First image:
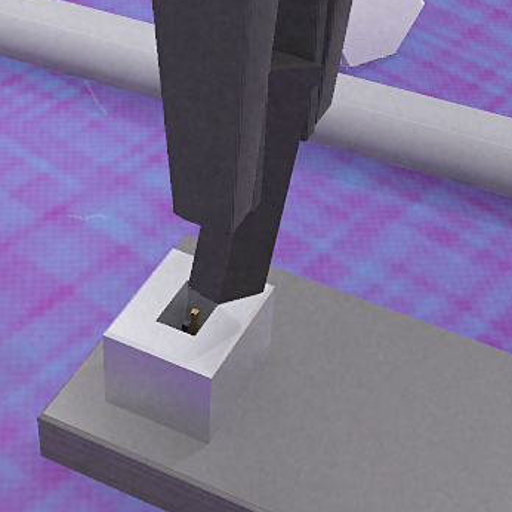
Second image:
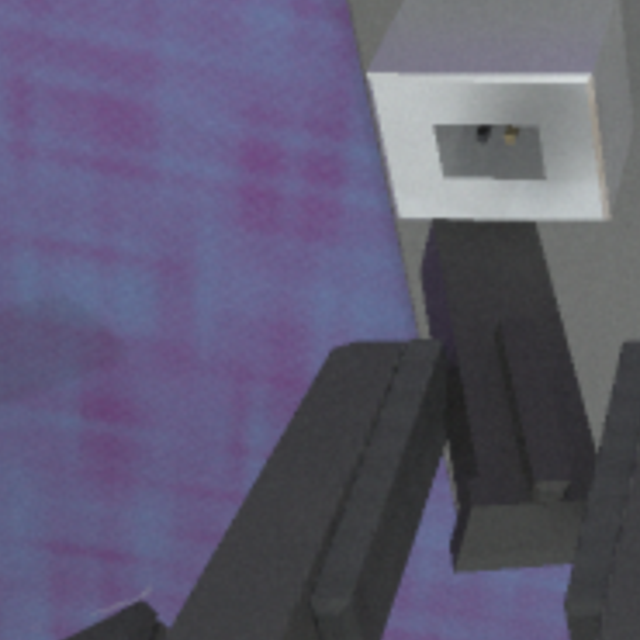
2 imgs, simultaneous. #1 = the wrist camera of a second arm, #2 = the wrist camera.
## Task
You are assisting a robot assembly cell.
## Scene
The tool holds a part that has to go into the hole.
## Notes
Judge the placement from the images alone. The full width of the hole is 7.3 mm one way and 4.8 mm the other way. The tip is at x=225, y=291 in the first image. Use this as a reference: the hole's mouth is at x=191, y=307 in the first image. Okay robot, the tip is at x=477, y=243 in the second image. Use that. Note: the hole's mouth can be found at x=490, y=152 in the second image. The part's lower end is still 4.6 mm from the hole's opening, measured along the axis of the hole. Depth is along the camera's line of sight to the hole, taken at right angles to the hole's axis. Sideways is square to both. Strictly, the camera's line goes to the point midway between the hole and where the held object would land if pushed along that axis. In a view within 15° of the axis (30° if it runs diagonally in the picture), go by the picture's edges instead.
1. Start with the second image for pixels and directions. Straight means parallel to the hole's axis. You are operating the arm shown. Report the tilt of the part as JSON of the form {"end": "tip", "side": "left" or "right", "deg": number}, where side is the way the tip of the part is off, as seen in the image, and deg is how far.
{"end": "tip", "side": "left", "deg": 19.9}
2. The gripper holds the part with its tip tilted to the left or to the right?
The tip is tilted to the left.
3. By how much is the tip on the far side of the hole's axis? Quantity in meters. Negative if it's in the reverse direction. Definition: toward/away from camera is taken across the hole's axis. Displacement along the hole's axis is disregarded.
0.004
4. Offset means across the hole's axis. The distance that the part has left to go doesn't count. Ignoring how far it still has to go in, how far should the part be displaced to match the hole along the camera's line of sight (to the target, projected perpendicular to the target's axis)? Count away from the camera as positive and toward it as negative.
-4 mm
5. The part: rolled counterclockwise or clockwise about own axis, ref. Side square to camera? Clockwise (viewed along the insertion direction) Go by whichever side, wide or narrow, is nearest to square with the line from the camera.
clockwise
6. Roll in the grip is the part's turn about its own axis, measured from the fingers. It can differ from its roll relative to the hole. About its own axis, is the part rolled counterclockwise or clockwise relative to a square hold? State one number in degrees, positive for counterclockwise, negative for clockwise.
-19.3
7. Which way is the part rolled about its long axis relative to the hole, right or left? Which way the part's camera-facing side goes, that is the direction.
right
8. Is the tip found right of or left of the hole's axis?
right
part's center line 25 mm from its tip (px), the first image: x=277, y=62
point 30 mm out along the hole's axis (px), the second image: x=356, y=511
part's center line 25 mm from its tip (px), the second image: x=539, y=531
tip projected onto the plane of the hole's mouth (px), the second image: x=493, y=198
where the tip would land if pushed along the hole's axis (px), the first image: x=223, y=322
